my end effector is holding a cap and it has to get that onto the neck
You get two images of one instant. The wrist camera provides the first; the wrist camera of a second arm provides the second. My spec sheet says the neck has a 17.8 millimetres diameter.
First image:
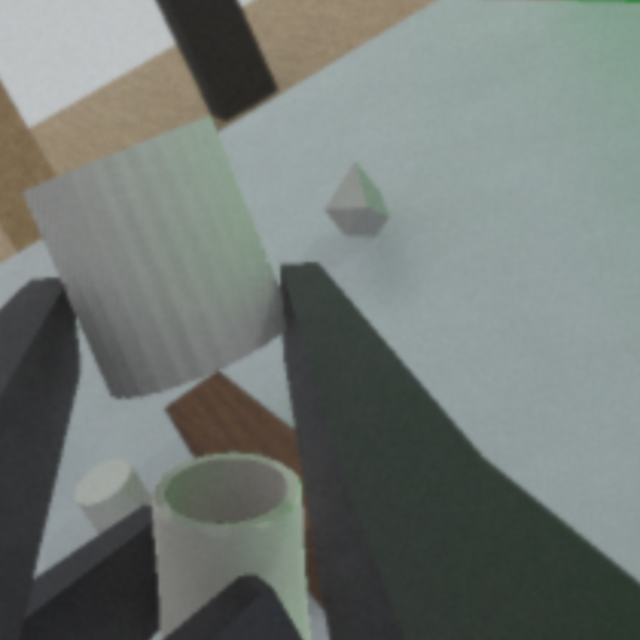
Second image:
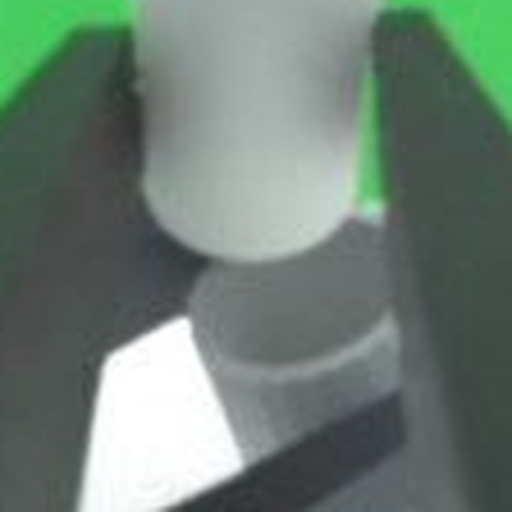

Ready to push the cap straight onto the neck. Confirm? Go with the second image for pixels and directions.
Not yet. Swing the cap's tail end 19° left and 10° farther from the camera, pivoting on its leading end. Shift the cap 5.2 mm left and 1.0 mm closer to the camera. Then guide it straight on.

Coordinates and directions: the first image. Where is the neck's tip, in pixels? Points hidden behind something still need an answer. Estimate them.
(226, 488)

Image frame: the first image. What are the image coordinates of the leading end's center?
(201, 354)

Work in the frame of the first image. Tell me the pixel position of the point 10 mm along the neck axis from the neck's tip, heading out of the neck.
(221, 412)

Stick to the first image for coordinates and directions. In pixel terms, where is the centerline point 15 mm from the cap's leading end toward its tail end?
(152, 237)

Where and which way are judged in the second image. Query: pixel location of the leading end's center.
(304, 287)

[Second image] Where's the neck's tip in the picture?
(250, 180)

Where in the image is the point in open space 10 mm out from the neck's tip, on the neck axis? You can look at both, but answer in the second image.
(248, 256)

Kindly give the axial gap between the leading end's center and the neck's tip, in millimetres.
15.2

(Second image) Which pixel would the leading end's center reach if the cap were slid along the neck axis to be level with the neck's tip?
(311, 173)

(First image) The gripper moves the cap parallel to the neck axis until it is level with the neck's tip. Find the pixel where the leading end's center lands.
(208, 469)

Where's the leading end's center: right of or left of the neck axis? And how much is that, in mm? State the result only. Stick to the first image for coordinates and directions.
2.0 mm left

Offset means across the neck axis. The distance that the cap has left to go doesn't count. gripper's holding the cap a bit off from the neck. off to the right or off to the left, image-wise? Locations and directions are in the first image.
to the left
